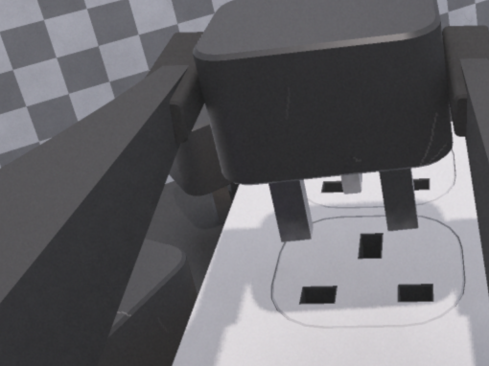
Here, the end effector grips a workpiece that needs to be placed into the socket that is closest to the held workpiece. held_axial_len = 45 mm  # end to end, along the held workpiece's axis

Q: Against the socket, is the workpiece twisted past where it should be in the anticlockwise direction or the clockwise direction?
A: anticlockwise

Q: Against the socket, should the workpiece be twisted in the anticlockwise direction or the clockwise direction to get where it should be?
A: clockwise

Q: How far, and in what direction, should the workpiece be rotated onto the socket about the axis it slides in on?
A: 2 degrees clockwise

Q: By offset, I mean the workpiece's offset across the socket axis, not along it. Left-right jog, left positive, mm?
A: -2.6 mm

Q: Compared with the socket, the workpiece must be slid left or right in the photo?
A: Right

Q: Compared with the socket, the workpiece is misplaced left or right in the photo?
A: Left

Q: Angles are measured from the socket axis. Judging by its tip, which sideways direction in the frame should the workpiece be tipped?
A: Left

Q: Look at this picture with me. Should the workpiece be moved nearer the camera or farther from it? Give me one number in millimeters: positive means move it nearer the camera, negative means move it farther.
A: -6.1 mm

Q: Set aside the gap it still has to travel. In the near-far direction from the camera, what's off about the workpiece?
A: It's too near the camera.
